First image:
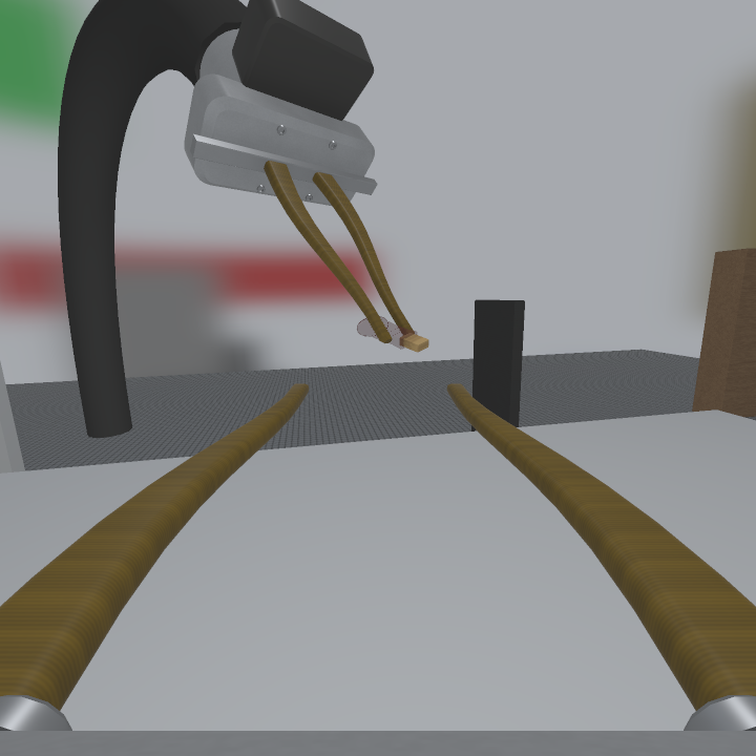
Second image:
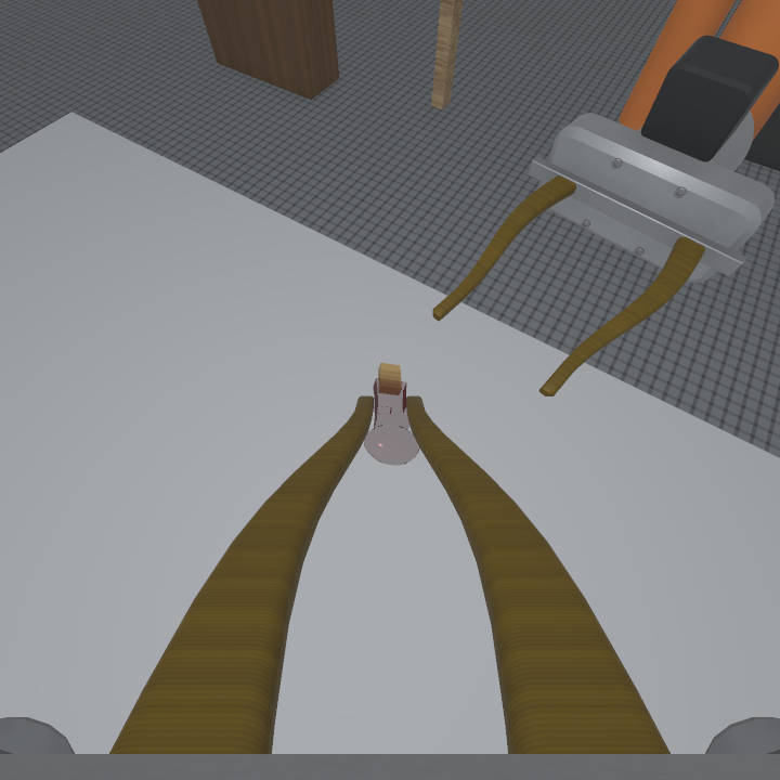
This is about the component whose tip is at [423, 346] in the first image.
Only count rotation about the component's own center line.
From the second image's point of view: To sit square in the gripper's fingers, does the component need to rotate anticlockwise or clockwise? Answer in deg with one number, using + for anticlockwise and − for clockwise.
14

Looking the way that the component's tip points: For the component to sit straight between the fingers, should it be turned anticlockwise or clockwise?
anticlockwise

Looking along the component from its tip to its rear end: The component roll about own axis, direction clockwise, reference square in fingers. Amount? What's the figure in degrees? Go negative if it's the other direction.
-14

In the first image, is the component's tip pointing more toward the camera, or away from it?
toward

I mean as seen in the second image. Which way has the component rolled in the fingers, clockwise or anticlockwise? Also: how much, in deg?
14° clockwise
